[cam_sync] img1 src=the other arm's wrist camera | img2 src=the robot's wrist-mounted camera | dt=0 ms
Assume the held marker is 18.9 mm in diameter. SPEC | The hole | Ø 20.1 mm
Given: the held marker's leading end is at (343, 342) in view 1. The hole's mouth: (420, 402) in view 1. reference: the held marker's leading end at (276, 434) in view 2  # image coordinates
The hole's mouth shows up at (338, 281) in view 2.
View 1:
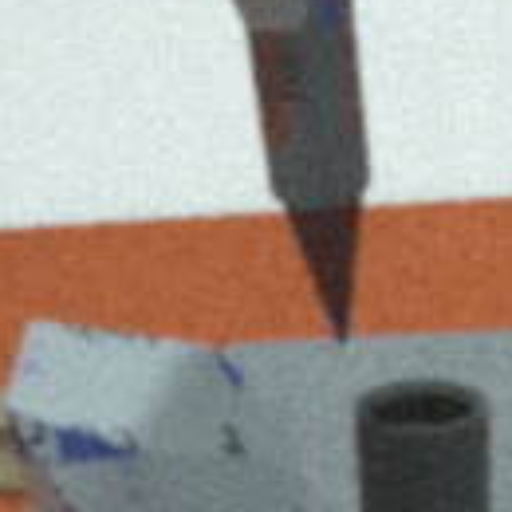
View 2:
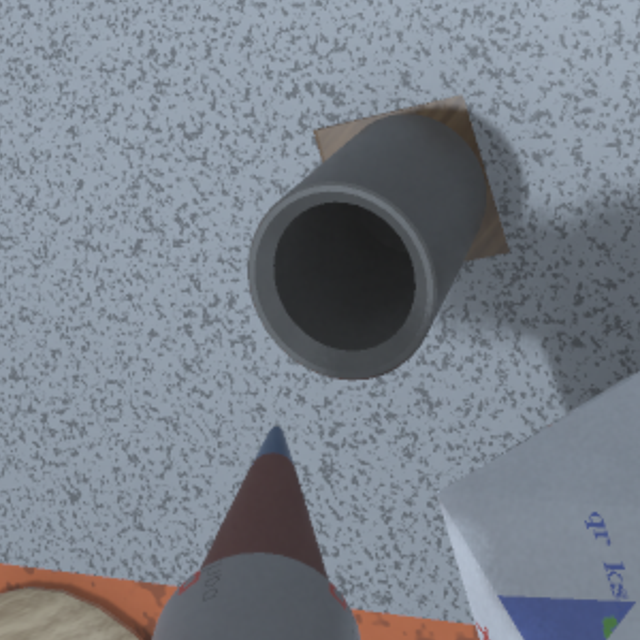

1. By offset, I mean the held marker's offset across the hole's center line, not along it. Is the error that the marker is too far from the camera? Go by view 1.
Yes
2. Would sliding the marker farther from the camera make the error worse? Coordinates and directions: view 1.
Yes
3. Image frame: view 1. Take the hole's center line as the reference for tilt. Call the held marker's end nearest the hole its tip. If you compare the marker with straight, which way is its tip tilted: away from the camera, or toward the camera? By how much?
Away from the camera, 18 degrees
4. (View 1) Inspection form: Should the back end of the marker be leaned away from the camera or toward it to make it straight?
The back end should be leaned 18° away from the camera.
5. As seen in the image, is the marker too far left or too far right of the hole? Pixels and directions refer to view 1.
Too far left
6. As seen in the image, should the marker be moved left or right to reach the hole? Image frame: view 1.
Right
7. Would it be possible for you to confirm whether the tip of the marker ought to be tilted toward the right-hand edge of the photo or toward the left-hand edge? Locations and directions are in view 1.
It ought to be tilted toward the left-hand edge.
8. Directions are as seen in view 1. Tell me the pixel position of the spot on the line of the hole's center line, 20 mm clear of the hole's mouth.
(417, 304)
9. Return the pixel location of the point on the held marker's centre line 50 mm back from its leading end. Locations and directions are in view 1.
(311, 114)
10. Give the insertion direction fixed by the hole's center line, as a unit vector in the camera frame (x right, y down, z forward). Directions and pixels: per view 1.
[0.03, 0.98, 0.22]
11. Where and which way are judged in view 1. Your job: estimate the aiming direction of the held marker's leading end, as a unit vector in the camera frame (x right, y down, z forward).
[0.07, 0.86, 0.50]
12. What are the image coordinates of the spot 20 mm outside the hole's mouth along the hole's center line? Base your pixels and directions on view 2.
(287, 347)
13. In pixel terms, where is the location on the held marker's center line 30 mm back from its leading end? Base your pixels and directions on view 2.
(261, 606)
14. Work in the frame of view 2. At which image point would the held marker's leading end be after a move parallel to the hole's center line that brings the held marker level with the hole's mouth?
(303, 394)
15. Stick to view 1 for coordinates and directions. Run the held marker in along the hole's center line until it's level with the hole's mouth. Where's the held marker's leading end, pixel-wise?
(345, 391)
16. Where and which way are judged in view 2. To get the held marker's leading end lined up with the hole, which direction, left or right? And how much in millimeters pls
right, 5.0 mm
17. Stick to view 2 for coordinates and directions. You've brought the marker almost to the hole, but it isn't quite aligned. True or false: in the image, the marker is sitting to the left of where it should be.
True
